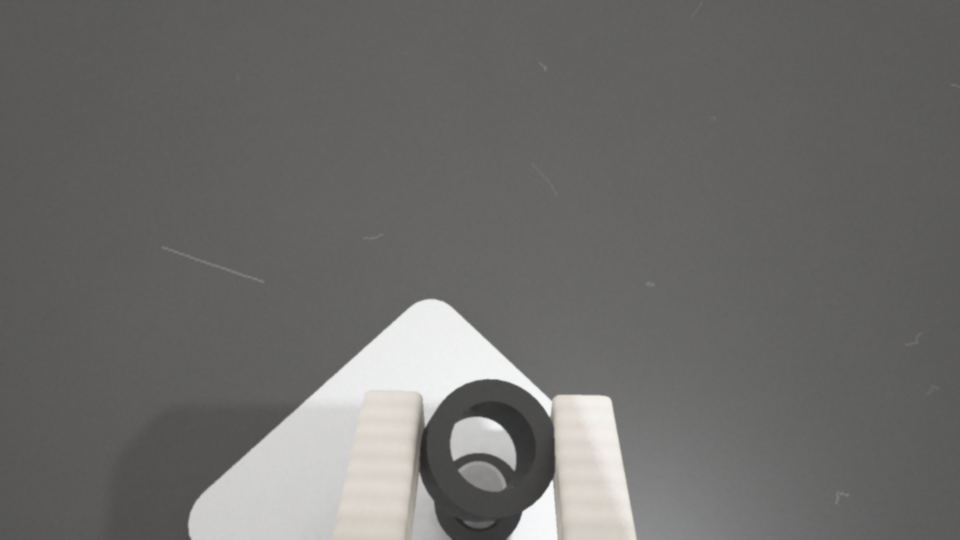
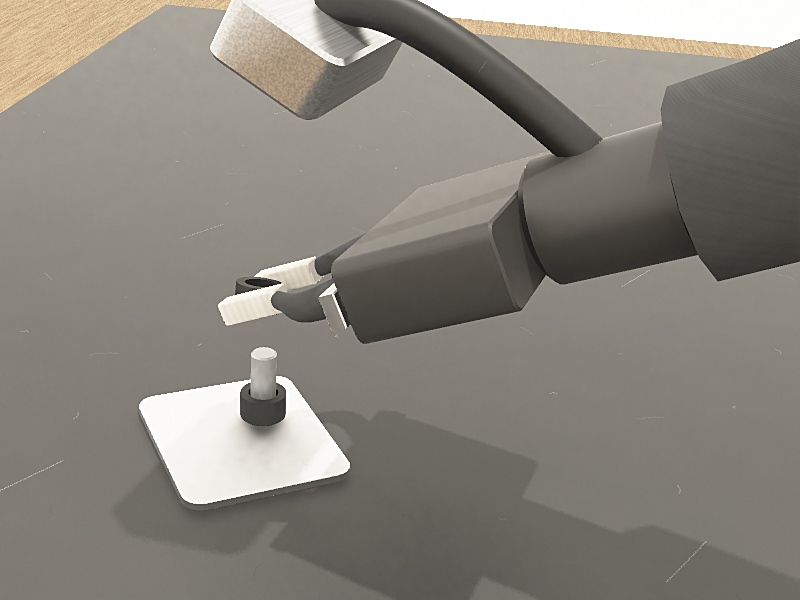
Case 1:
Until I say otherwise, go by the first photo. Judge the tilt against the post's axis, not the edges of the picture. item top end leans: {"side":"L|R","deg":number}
{"side":"R","deg":12}
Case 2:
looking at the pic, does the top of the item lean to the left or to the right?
right
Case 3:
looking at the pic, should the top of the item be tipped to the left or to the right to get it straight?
left
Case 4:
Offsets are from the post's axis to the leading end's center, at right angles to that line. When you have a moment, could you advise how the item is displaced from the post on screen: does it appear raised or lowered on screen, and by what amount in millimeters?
Raised, 3.1 mm
